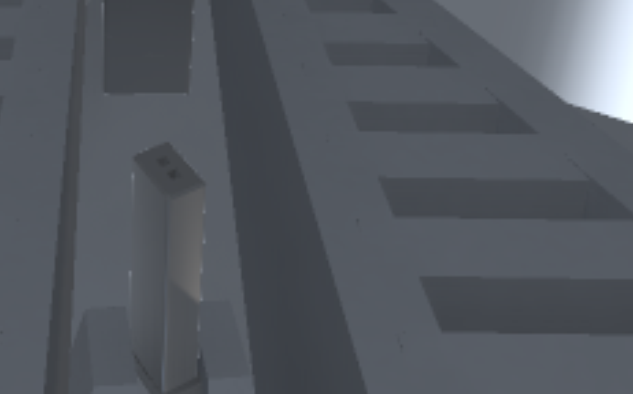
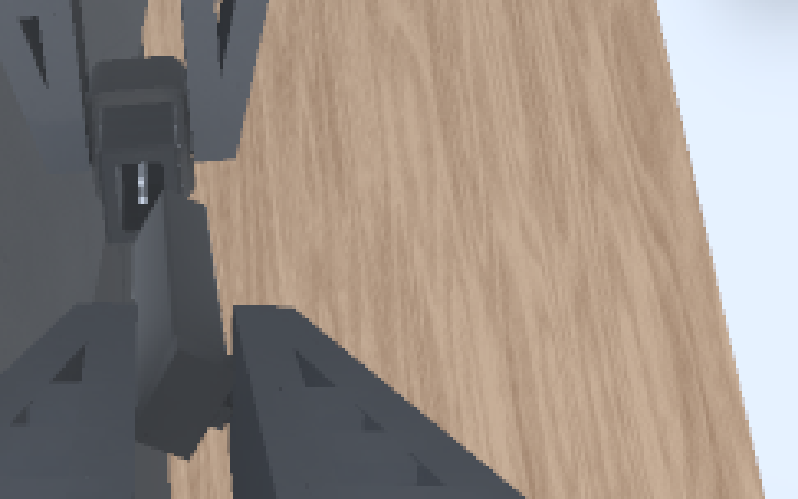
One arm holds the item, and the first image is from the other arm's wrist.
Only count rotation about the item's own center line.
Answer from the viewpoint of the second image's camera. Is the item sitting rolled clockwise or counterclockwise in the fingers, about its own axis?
clockwise

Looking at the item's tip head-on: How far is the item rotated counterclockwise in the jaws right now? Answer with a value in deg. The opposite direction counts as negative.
24.0

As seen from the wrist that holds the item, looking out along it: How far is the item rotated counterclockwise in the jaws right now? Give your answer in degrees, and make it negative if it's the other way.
-24.0
